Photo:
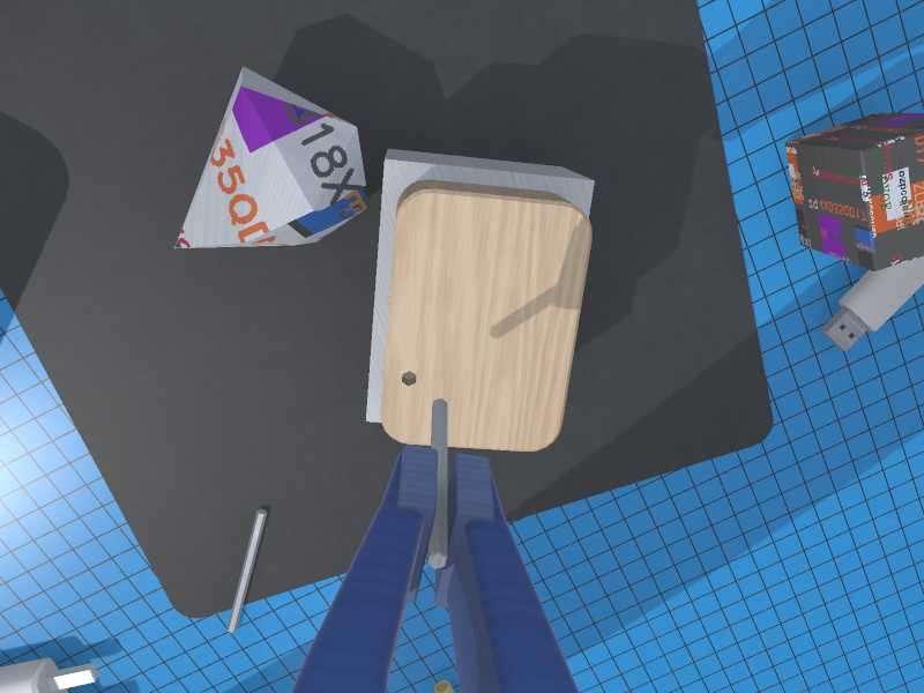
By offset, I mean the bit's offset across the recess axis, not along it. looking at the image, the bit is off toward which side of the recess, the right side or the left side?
the right side
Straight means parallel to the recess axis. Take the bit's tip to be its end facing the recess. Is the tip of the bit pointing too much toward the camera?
Yes
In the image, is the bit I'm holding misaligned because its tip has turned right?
Yes
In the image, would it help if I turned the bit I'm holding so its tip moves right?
No
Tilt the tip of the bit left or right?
Left
